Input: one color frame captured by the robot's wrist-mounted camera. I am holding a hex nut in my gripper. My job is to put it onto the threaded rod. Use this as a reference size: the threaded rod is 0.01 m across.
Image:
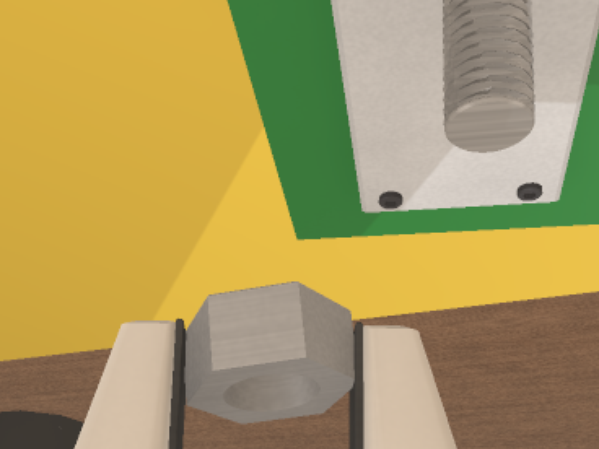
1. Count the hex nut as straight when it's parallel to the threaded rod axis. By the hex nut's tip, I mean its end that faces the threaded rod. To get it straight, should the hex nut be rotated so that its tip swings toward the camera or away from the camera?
Toward the camera
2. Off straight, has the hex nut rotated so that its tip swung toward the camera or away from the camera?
Away from the camera
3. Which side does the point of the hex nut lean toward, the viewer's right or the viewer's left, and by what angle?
The viewer's left, 8°
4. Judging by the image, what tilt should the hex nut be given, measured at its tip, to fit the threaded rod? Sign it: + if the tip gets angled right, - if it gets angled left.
8°
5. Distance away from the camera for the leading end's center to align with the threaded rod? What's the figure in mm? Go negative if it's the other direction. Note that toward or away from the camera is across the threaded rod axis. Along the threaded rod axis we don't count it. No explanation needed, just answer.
-1
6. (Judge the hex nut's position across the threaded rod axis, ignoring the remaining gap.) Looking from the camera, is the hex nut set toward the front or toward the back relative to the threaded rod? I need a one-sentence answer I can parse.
It is set toward the back.
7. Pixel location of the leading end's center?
(265, 321)
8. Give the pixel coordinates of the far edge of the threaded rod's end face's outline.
(483, 153)
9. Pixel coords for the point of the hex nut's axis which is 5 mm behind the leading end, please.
(268, 363)
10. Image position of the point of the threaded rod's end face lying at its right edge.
(534, 126)
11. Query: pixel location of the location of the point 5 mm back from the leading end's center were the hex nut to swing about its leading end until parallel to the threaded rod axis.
(262, 364)
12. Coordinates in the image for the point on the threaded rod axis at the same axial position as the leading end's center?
(493, 317)
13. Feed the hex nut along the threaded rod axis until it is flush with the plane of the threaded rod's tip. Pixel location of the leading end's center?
(275, 139)
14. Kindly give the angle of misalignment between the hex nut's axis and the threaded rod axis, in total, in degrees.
8
